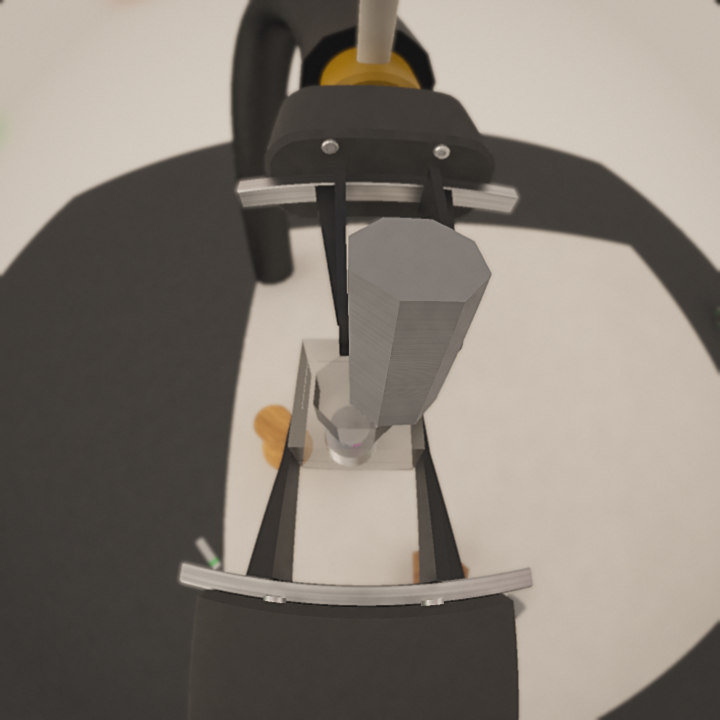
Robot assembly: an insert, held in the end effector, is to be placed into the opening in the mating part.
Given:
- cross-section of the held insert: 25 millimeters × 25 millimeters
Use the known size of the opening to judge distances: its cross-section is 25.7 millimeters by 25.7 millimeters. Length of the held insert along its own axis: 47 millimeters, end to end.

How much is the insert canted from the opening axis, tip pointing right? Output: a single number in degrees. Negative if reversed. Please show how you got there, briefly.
Tip at [391, 386]
30 mm back along its center line: [406, 315]
If it were straight, that would be at [402, 316]
The difference has a component of 4.8 px right
At about 4.65 px/mm, that's 4.8 / 4.65 = 1.0 mm
Its rear end leans asin(1.0 / 30) = 2° that way, so its tip points left
Answer: -2

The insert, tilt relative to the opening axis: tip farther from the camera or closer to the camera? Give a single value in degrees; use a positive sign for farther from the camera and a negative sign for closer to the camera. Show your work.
Tip at [391, 386]
30 mm back along its center line: [406, 315]
If it were straight, that would be at [402, 316]
The difference has a component of 1.4 px farther from the camera
At about 3.44 px/mm, that's 1.4 / 3.44 = 0.4 mm
Its rear end leans asin(0.4 / 30) = 1° that way, so its tip points closer to the camera
Answer: -1

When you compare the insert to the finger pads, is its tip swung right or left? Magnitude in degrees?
0 degrees

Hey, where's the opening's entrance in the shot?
[357, 388]

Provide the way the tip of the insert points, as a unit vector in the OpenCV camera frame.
[-0.02, 0.56, 0.83]

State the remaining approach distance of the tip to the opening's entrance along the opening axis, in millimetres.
2.2 mm

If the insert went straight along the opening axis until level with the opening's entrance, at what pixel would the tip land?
[391, 389]
